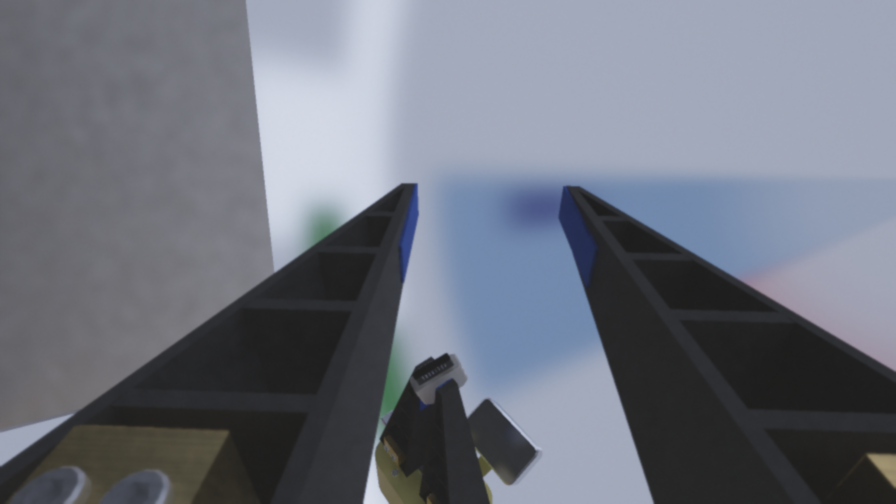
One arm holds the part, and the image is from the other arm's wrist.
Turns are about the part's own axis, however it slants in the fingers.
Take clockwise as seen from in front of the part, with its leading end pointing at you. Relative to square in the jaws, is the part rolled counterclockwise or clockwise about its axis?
Clockwise
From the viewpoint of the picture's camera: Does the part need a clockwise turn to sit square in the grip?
No
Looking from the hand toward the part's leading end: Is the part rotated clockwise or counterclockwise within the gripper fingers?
Counterclockwise
